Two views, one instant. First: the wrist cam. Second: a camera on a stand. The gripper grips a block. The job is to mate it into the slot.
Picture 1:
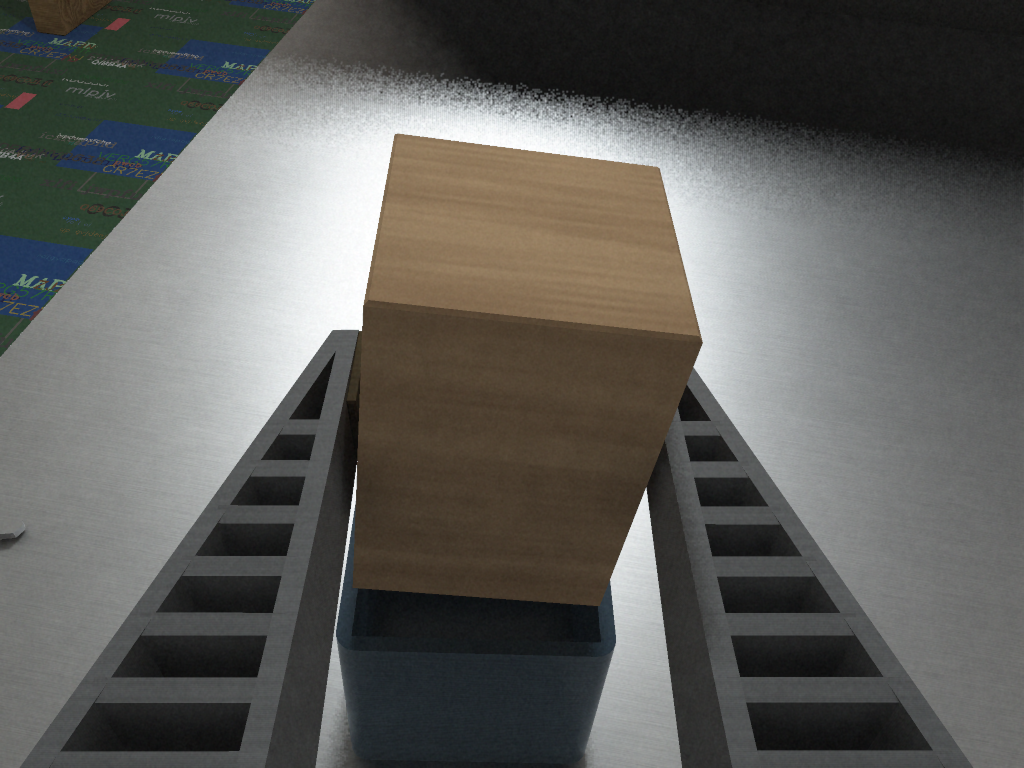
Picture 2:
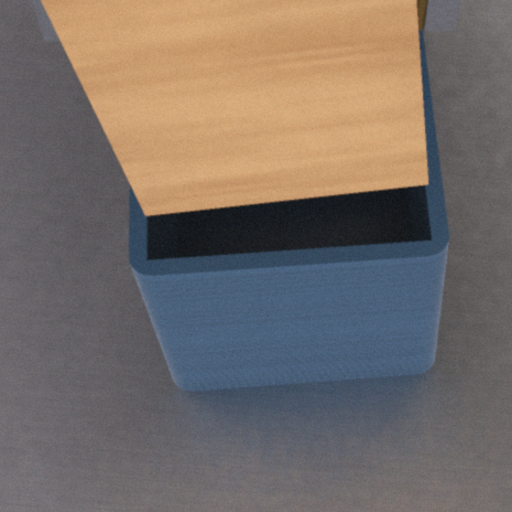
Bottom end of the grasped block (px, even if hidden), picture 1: (479, 501)
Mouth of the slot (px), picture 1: (479, 536)
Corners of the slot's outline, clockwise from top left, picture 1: (377, 448), (584, 455), (600, 642), (351, 635)
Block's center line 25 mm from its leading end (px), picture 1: (495, 420)
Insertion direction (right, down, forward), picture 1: [-0.06, 0.72, 0.69]
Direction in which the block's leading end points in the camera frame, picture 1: [-0.14, 0.71, 0.68]
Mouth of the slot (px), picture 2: (283, 133)
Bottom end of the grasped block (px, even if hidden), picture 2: (280, 87)
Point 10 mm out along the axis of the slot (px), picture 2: (279, 100)
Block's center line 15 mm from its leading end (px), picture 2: (267, 32)
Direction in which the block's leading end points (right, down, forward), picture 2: [0.08, 0.45, 0.89]
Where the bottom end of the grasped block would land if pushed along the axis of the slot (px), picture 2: (285, 131)
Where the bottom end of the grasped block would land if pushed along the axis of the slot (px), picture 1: (477, 538)

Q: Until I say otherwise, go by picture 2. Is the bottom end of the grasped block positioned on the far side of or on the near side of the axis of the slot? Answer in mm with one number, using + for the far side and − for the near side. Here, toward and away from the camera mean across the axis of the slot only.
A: 0

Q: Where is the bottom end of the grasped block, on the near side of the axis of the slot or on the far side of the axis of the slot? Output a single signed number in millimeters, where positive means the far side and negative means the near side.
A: 0

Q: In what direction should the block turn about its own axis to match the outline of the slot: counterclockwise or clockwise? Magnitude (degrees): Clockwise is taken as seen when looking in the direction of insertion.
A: 0.1° counterclockwise

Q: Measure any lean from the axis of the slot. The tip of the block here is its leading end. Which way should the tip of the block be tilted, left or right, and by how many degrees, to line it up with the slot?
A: Left, 4.6 degrees

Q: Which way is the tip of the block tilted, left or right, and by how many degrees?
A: Right, 4.6 degrees
